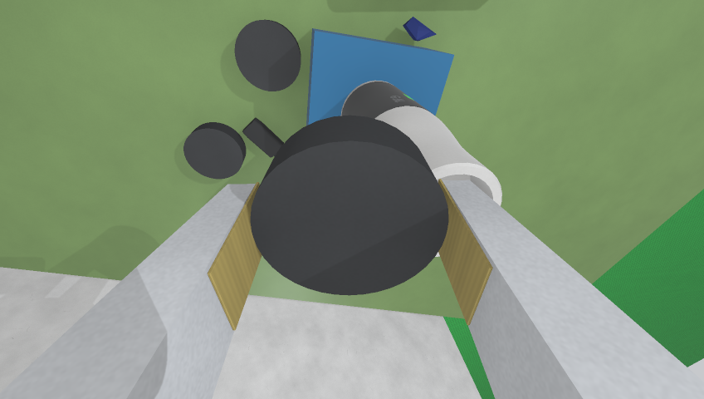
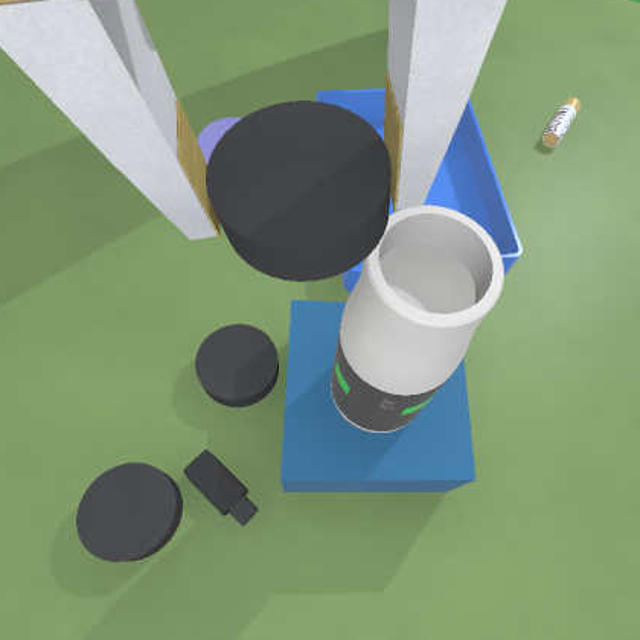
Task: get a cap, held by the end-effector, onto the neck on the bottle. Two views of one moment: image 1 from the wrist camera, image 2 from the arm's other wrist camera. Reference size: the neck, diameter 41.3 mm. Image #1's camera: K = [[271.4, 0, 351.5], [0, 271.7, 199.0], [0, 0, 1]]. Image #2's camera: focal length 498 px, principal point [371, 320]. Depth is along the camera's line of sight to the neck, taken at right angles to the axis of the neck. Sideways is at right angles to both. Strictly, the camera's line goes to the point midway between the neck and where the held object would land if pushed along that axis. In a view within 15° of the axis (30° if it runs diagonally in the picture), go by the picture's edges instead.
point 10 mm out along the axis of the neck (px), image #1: [460, 235]
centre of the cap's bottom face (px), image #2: [306, 209]
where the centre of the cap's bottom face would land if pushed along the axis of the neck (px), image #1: [346, 184]
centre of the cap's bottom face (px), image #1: [349, 195]
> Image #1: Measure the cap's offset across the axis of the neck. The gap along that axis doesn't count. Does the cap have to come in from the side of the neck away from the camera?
No
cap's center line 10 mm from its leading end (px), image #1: [349, 216]
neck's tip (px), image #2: [436, 261]
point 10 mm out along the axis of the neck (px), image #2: [445, 241]
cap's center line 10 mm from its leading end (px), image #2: [302, 185]
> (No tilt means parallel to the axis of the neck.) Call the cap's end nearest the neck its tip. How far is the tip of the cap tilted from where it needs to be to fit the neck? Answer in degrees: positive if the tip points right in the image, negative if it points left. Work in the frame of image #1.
+7°
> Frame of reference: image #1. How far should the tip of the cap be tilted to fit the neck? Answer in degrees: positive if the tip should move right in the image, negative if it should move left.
-7°
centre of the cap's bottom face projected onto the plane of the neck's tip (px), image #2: [306, 222]
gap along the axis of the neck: 6 mm
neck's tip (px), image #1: [447, 216]
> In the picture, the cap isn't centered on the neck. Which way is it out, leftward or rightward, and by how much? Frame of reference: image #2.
Leftward, 39 mm
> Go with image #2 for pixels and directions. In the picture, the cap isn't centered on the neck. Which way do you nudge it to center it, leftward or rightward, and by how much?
Rightward, 39 mm
